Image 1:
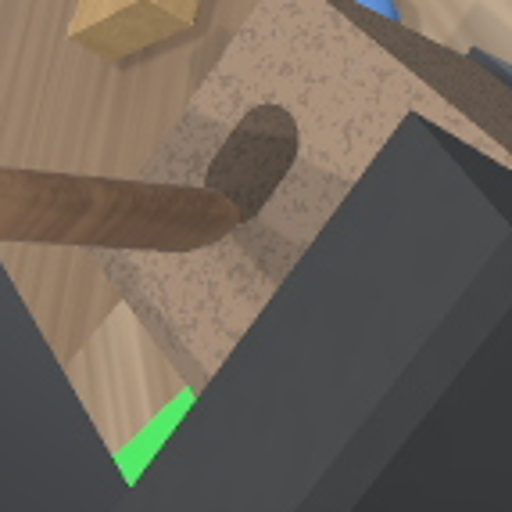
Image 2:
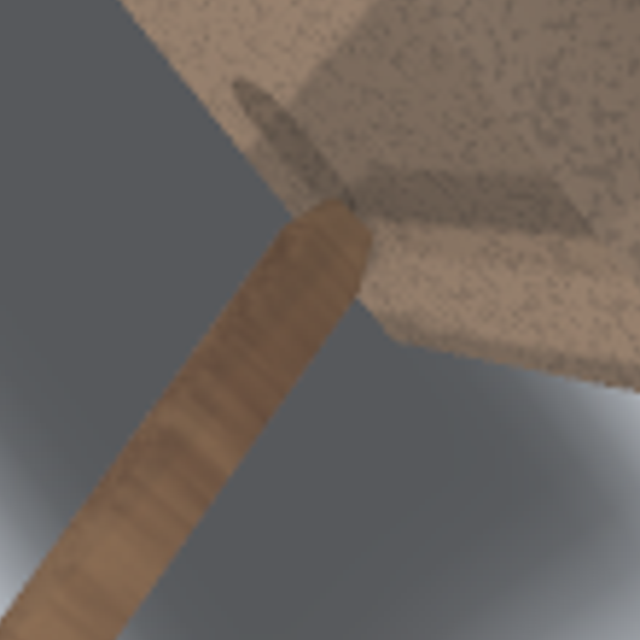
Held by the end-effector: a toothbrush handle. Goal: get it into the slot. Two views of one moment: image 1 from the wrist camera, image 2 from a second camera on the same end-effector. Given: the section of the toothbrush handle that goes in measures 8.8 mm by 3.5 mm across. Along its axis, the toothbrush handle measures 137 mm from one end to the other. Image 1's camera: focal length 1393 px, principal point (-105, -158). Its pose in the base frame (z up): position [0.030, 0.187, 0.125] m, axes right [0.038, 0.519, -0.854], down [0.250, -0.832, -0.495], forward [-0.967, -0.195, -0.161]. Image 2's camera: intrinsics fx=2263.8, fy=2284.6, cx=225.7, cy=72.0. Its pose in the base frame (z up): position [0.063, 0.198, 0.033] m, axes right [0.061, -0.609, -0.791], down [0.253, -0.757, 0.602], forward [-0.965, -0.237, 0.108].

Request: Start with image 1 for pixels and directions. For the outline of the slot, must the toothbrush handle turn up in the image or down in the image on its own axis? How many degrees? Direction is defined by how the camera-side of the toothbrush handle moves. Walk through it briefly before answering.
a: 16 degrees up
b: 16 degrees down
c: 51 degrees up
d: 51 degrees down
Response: Across its leading end, its midline runs from (219, 214) to (228, 231)
Matched to the slot, that would run from (218, 216) to (230, 229)
So it's rolled about 16° down in the image
=> a
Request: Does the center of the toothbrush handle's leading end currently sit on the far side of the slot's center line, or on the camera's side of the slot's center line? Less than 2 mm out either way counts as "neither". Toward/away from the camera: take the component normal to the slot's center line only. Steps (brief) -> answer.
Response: Image 1: leading end at (224, 223), slot at (250, 163)
Image 2: leading end at (351, 217), slot at (294, 148)
Let g be the gap along the axis, d the offset away from image 1's camera, and s the offset downward in image 1
s ≈ 6.8 mm
In image 1 it looks 0.7 mm out along the axis: 0.64 g + 0.77 d - 0.03 s = 0.7
In image 2 it looks 0.5 mm out along the axis: 0.96 g + 0.29 d - 0.04 s = 0.5
Solving: g = 0.6 mm, d = 0.7 mm
=> neither
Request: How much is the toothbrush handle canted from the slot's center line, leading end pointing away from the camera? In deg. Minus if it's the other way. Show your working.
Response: Leading end at (224, 223)
20 mm back along its center line: (79, 210)
If it were straight, that would be at (94, 181)
The difference has a component of 9.0 px away from the camera
At about 7.33 px/mm, that's 9.0 / 7.33 = 1.2 mm
Its rear end leans asin(1.2 / 20) = 3° that way, so its leading end points towards the camera
=> -3
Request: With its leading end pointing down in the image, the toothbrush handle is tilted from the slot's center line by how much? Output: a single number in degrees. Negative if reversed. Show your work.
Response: Leading end at (224, 223)
20 mm back along its center line: (79, 210)
If it were straight, that would be at (94, 181)
The difference has a component of 33.0 px down in the image
At about 10.38 px/mm, that's 33.0 / 10.38 = 3.2 mm
Its rear end leans asin(3.2 / 20) = 9° that way, so its leading end points up in the image
=> -9
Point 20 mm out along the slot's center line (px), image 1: (123, 117)
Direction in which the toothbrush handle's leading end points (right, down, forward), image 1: [0.84, 0.20, 0.51]
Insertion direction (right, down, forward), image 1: [0.76, 0.35, 0.54]
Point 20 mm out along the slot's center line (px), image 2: (109, 328)
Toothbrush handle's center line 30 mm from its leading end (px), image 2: (120, 543)
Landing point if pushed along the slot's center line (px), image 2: (356, 212)
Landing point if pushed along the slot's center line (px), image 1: (227, 224)
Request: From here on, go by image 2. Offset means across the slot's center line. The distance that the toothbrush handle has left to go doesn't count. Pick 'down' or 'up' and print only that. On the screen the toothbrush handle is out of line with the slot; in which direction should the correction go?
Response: up
